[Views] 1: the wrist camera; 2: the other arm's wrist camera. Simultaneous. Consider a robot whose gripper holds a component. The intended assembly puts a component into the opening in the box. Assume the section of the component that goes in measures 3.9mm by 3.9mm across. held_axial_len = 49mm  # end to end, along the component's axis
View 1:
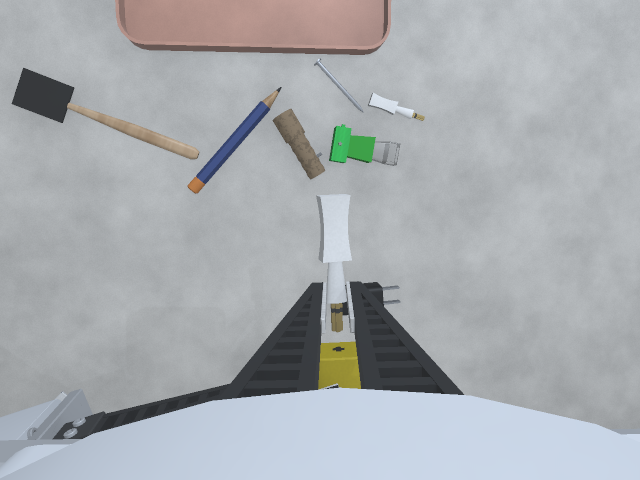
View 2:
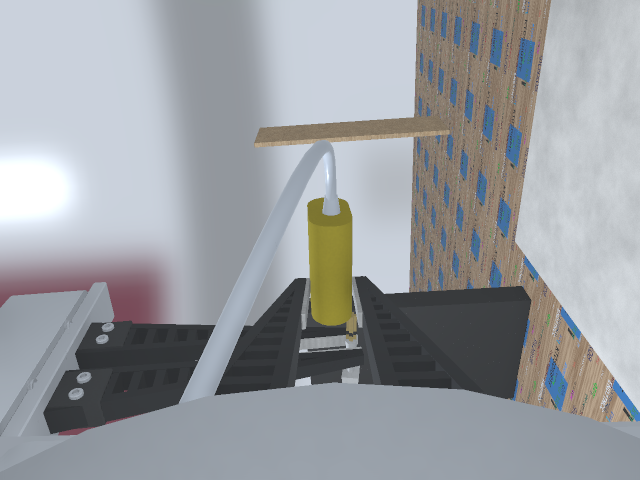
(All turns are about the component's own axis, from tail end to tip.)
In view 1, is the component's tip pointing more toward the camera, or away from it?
Away

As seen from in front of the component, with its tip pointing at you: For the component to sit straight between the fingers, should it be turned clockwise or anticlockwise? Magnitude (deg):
Anticlockwise, 15°

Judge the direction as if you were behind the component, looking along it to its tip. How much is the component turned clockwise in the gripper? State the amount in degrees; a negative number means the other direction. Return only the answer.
-15

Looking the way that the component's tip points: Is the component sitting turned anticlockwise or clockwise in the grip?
Anticlockwise
